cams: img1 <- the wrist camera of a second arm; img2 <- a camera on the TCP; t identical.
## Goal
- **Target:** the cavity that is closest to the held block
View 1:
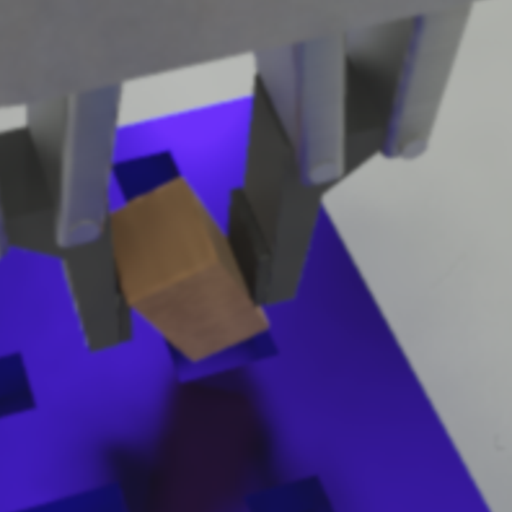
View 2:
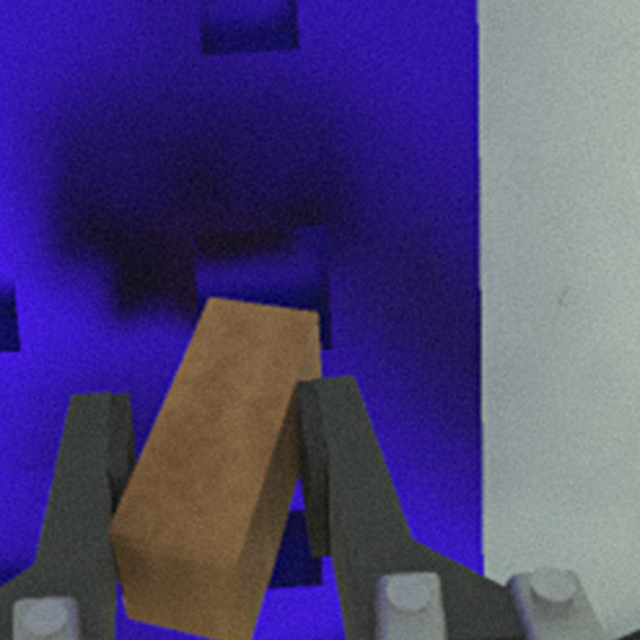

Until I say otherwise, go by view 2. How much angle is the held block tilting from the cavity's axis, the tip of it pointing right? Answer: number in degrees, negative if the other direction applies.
+22.0

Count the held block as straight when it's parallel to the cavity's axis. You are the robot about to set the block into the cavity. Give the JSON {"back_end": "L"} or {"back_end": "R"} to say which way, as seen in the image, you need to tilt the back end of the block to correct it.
{"back_end": "R"}

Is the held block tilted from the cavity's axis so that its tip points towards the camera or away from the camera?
Towards

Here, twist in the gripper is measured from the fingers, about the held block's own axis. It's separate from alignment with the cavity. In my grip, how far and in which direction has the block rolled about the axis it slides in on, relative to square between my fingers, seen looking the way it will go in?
3.2° counterclockwise

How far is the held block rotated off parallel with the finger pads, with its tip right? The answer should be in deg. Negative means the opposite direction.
+20.1

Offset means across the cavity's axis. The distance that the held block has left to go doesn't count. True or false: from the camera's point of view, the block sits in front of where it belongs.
False
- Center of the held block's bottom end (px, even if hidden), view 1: [217, 309]
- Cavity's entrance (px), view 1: [213, 328]
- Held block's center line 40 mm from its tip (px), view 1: [160, 244]
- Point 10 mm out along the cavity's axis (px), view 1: [213, 298]
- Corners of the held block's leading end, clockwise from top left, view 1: [171, 292], [237, 261], [265, 326], [197, 357]
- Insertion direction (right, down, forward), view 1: [0.02, 0.59, 0.81]
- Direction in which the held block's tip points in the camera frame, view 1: [0.26, 0.21, 0.94]
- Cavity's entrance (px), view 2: [263, 292]
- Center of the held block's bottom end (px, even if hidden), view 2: [268, 342]
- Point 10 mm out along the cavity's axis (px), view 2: [268, 321]
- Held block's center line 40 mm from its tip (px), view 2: [185, 572]
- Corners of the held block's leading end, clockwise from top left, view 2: [216, 298], [313, 312], [318, 385], [226, 369]
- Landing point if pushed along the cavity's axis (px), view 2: [263, 311]
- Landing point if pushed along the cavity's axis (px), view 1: [217, 341]

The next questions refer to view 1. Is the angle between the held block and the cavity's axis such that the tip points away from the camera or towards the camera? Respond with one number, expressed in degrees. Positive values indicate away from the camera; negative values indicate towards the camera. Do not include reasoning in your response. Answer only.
+23.2

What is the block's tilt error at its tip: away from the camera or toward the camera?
The tip is off by 23.2° away from the camera.
